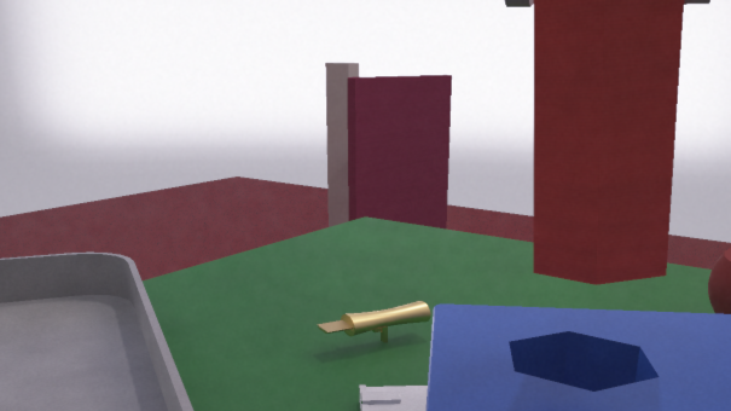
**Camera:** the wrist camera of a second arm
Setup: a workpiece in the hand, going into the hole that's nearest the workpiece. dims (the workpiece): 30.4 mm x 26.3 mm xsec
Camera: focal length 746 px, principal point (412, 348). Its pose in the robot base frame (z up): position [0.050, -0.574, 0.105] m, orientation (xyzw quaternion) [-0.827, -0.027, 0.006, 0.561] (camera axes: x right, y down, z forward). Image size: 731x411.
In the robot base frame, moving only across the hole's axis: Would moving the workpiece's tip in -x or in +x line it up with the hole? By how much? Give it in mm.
2.1 mm -x
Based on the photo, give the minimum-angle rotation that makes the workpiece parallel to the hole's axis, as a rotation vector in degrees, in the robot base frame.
[0, 5, 0]
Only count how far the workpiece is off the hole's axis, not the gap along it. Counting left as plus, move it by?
2.0 mm
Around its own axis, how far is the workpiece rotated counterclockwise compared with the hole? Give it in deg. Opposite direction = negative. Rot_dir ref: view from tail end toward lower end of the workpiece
-13
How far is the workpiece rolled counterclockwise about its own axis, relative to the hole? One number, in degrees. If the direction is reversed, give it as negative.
-13
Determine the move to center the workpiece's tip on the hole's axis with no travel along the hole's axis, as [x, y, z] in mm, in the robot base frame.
[-2.1, -0.4, 0.0]
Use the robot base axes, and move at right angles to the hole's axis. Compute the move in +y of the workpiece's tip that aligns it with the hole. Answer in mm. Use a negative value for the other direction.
-0.4
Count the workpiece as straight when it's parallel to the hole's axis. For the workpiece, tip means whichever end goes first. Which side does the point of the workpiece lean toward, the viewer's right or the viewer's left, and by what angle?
The viewer's right, 5°
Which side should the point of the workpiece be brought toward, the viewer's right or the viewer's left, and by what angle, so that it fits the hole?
The viewer's left, 5°
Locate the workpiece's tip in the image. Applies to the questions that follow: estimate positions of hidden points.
(600, 264)
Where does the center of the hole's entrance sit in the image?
(580, 358)
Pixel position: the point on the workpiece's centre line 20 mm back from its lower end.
(603, 169)
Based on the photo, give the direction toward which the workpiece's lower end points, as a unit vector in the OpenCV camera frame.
[0.06, 0.93, 0.36]
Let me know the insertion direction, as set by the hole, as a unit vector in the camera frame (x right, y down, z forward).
[-0.02, 0.93, 0.37]
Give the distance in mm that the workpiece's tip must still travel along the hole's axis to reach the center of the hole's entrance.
21.6 mm
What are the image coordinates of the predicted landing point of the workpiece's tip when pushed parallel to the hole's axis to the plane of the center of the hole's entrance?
(589, 358)
